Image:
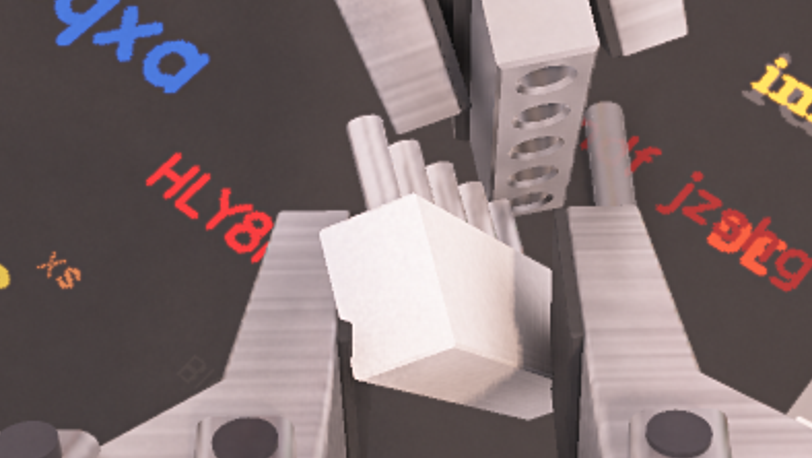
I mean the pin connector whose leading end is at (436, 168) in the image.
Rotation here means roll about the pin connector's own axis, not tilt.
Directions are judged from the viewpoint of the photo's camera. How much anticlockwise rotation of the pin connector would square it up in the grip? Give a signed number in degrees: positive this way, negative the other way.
-23

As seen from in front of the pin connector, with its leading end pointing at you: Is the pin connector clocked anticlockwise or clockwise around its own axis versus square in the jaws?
Clockwise

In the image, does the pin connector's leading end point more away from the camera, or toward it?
Away
